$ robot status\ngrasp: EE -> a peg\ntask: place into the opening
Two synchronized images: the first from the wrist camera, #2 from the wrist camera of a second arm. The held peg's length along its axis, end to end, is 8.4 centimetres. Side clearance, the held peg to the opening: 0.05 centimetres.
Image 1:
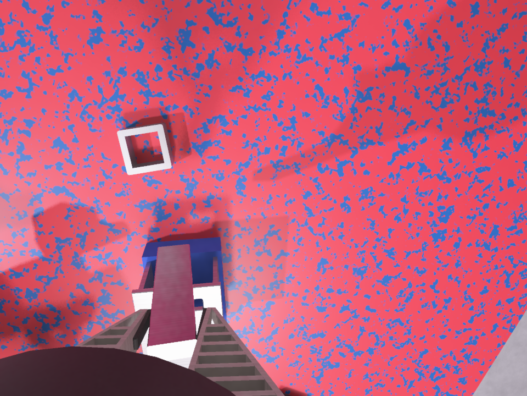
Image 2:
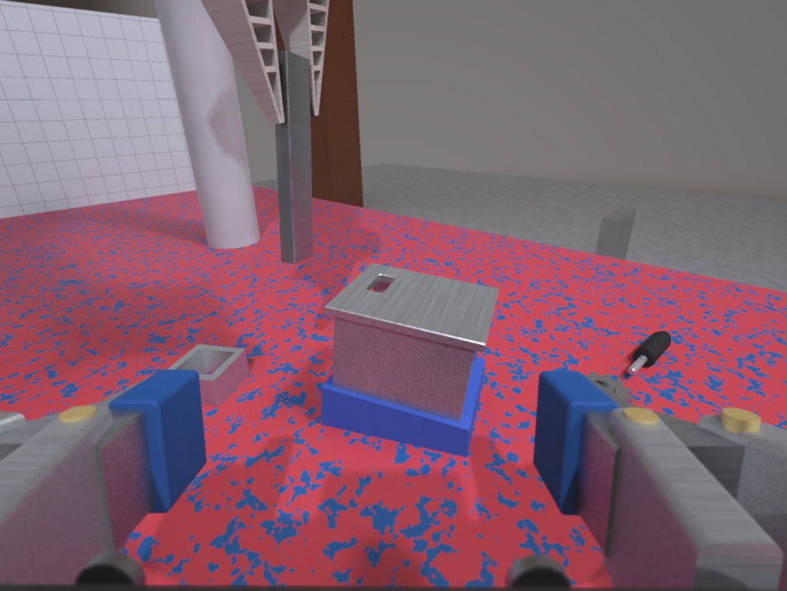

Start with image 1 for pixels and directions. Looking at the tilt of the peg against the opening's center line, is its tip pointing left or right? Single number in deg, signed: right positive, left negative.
-5
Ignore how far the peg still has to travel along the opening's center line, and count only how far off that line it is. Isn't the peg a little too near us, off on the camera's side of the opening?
Yes
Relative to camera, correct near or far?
Far
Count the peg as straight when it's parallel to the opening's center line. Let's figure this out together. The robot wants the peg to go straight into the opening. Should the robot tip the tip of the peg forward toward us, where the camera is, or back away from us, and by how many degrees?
Forward toward us, 5 degrees.
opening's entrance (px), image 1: (187, 305)
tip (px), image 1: (174, 251)
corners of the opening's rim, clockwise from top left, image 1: (171, 301), (202, 298), (203, 309), (173, 312)
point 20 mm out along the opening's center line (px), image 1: (185, 328)
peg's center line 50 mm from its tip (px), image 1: (173, 299)
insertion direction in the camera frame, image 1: [-0.12, -0.37, 0.92]
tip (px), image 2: (297, 258)
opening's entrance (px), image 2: (381, 282)
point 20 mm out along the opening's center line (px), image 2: (384, 241)
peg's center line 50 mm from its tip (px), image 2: (293, 145)
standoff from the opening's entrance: 4.6 mm
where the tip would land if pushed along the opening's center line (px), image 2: (298, 267)
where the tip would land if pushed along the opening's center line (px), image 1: (175, 247)
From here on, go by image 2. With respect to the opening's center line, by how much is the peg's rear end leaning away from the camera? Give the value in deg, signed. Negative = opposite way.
+7
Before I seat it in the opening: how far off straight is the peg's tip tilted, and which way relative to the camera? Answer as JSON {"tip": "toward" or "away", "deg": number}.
{"tip": "toward", "deg": 7}
